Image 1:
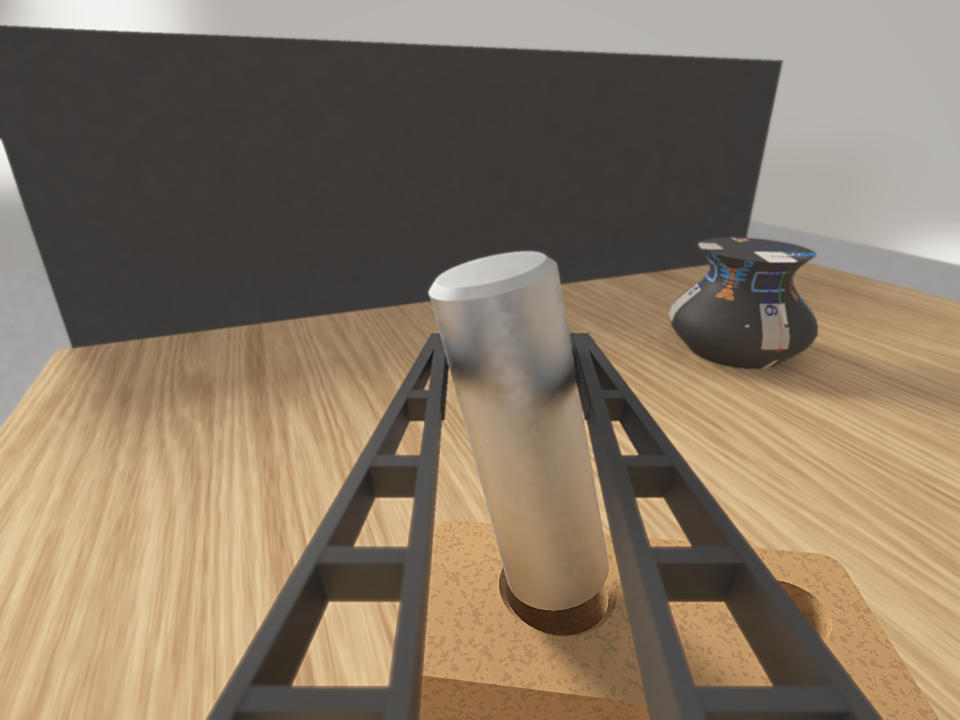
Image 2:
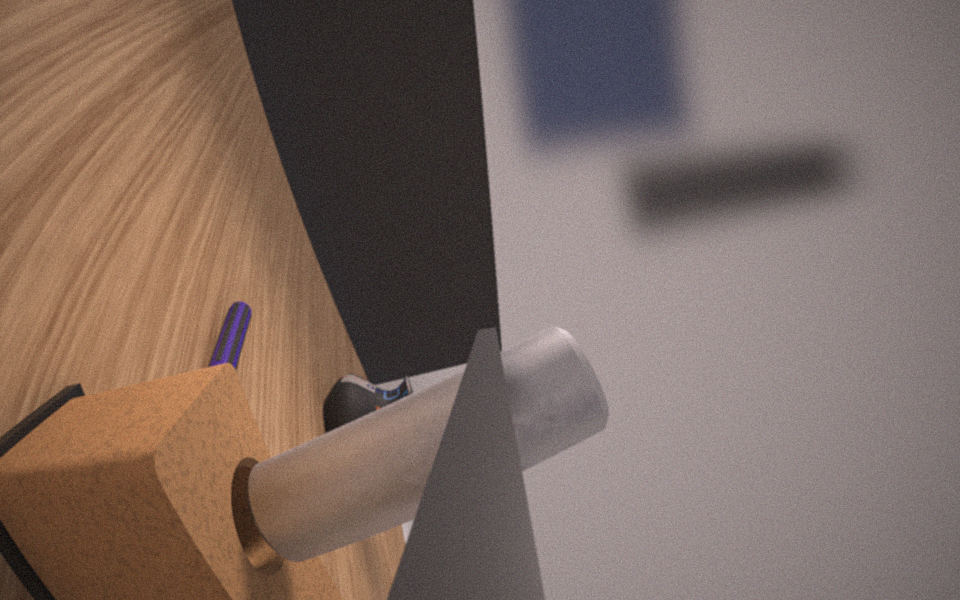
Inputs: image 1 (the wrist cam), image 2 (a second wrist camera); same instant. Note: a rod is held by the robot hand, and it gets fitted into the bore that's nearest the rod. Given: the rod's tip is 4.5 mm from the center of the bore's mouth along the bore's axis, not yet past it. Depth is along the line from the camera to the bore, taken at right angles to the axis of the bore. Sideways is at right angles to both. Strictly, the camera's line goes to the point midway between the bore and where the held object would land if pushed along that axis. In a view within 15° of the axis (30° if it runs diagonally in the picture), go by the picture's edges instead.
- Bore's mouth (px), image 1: (557, 585)
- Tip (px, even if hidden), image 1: (557, 573)
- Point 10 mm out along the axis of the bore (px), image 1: (559, 557)
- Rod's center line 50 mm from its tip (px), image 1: (522, 413)
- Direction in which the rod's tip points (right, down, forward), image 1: [0.22, 0.90, 0.38]
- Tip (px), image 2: (276, 514)
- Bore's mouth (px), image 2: (260, 516)
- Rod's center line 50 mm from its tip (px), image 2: (449, 440)
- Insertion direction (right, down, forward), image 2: [-0.97, 0.23, -0.11]
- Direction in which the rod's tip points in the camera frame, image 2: [-0.90, 0.43, -0.05]
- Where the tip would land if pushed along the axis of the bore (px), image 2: (260, 516)
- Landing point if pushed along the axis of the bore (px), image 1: (556, 585)

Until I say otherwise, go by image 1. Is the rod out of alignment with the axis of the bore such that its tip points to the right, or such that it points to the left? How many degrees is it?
Right, 13 deg

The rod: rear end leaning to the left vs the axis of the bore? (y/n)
Yes
